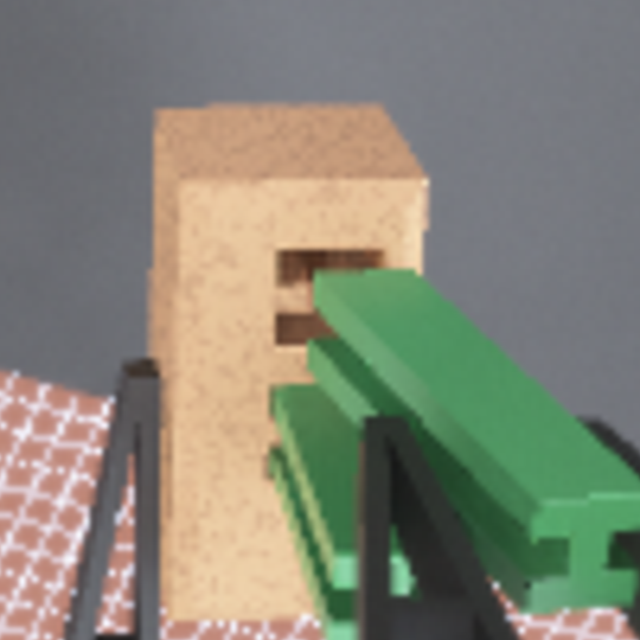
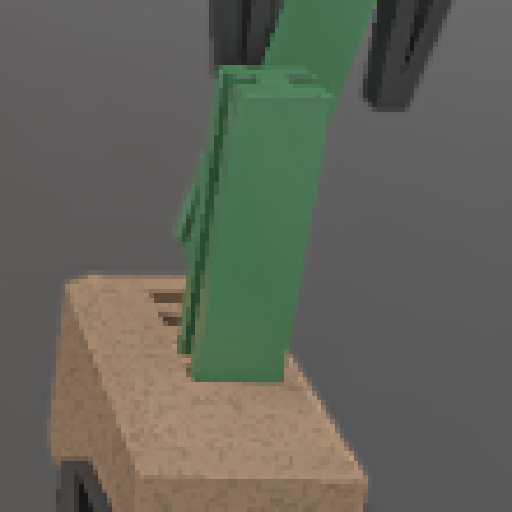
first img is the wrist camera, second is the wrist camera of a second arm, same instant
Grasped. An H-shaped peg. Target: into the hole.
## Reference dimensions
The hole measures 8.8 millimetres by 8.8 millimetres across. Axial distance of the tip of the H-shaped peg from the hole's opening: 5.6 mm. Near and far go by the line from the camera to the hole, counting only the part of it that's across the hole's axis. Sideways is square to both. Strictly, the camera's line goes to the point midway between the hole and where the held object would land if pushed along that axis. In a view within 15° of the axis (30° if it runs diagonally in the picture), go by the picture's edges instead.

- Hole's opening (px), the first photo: (329, 299)
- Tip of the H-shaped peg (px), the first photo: (358, 317)
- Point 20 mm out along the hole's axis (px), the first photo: (374, 399)
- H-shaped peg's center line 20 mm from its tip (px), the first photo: (459, 421)
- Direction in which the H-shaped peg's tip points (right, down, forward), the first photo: [-0.24, -0.34, 0.91]
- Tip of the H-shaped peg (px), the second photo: (218, 258)
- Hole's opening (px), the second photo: (199, 307)
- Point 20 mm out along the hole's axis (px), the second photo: (226, 131)
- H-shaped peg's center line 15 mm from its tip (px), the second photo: (267, 128)
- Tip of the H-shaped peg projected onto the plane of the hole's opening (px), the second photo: (211, 305)
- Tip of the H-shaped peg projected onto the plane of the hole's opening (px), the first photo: (345, 291)
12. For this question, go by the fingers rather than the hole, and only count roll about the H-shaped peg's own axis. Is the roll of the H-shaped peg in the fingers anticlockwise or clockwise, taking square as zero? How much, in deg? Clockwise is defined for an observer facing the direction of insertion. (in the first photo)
0.0°
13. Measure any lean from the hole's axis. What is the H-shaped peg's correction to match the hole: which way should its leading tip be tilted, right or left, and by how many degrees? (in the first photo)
Right, 10.3 degrees
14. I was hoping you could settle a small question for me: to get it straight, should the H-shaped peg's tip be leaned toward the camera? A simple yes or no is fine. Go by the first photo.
No
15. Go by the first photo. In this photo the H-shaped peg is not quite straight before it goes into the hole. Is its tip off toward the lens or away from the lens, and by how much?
Toward the lens, 5.3°
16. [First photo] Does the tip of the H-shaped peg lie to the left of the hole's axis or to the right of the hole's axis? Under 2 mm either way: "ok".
ok
